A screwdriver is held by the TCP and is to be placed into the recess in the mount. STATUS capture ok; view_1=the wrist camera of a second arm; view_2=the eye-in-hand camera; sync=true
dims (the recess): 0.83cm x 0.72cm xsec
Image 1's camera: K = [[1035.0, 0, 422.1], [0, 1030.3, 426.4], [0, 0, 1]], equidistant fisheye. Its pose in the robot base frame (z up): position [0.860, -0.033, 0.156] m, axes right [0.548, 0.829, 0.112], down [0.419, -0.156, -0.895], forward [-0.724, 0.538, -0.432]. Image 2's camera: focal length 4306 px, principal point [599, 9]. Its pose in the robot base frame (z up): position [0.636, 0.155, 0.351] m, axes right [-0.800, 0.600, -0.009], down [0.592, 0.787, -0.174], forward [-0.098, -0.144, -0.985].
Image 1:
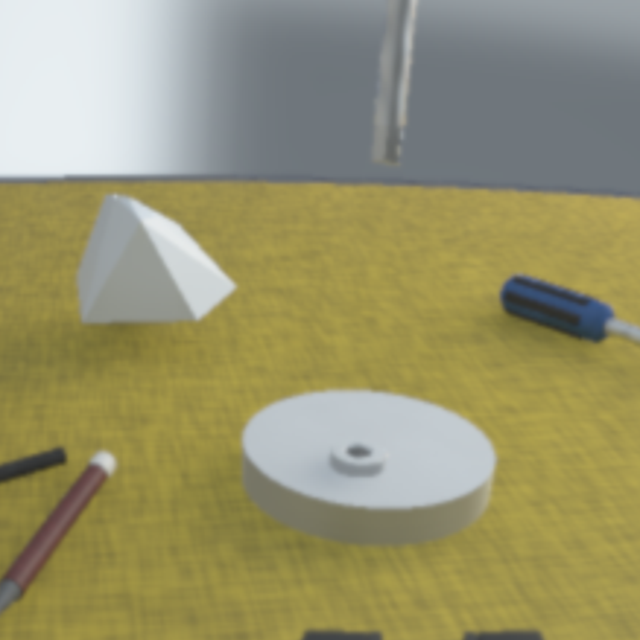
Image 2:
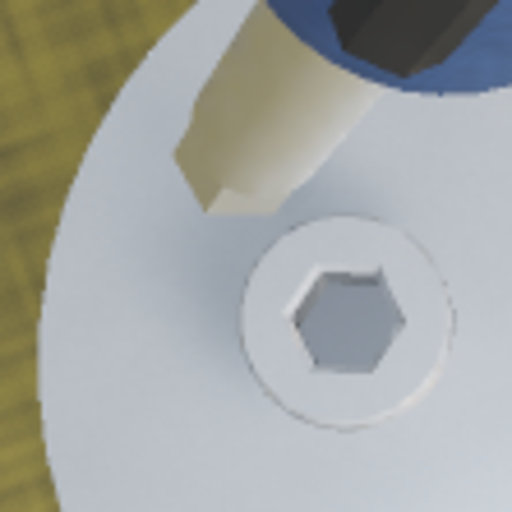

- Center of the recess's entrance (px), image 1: [358, 450]
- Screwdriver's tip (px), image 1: [385, 163]
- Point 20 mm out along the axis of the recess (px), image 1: [364, 388]
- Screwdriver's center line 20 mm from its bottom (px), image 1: [392, 89]
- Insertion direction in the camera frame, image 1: [-0.11, 0.89, 0.43]
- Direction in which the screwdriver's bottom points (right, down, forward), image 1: [-0.09, 0.97, 0.23]
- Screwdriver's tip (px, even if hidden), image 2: [238, 157]
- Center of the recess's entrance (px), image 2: [343, 318]
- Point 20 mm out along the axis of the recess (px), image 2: [325, 290]
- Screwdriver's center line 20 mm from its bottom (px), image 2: [283, 96]
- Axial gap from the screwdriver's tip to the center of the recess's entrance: 86 mm
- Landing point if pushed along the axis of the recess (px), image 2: [338, 311]
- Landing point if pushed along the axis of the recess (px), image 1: [356, 451]
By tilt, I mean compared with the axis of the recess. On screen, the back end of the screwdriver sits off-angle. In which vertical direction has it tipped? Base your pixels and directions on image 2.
Up
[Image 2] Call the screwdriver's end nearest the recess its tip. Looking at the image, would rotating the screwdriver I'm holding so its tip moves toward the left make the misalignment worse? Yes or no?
Yes
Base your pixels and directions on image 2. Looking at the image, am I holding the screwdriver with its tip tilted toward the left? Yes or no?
Yes
